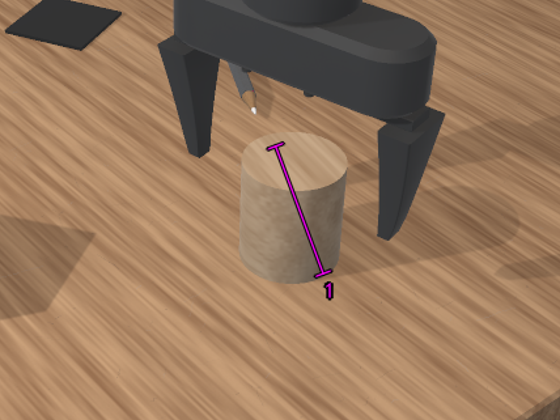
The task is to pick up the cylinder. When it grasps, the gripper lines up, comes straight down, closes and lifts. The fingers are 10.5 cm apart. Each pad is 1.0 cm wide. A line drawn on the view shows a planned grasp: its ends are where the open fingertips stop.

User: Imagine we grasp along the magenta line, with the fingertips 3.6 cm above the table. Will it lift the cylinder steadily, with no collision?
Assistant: Yes.
